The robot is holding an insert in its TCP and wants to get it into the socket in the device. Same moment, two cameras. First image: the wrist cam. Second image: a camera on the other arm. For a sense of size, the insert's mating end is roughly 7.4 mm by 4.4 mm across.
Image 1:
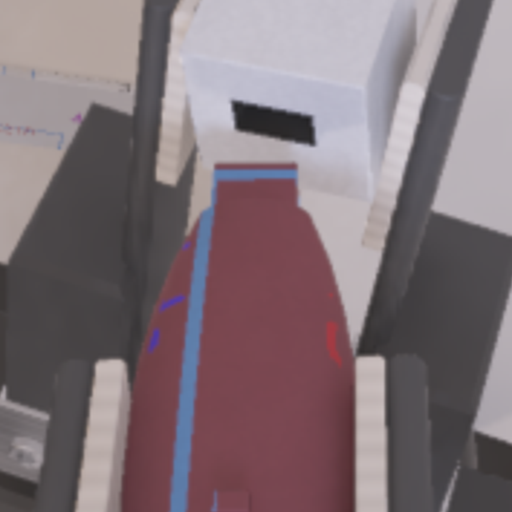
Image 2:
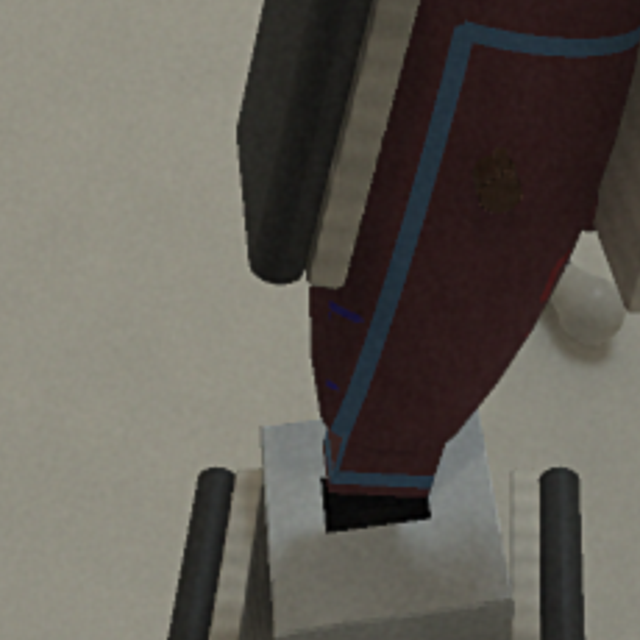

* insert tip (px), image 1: [257, 179]
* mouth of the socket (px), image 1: [273, 123]
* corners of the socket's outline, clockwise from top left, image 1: [230, 98], [313, 115], [316, 147], [235, 130]
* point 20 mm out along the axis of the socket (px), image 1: [202, 308]
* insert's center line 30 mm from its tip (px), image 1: [241, 456]
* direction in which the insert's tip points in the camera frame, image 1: [0.00, -0.63, 0.78]
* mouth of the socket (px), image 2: [375, 498]
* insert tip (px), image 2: [374, 473]
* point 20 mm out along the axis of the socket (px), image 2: [362, 332]
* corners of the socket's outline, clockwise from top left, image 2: [320, 477], [423, 463], [431, 519], [325, 533]
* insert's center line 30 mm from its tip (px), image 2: [475, 134]
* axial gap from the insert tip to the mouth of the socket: 5.4 mm
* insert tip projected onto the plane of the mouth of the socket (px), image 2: [377, 514]
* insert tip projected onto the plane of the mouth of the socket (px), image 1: [274, 132]

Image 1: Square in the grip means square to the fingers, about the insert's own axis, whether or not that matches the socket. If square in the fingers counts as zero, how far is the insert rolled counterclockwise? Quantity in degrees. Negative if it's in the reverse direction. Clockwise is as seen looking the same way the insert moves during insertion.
0

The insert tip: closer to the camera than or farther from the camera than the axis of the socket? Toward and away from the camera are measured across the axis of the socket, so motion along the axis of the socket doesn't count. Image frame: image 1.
farther

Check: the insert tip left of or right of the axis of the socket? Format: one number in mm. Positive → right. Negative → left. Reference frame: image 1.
+0.4

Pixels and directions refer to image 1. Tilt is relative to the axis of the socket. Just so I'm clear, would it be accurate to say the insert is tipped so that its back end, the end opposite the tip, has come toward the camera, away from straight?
Yes

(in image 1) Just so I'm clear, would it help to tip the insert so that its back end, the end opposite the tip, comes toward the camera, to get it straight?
No

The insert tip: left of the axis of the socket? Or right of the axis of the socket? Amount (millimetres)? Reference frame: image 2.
0.0 mm
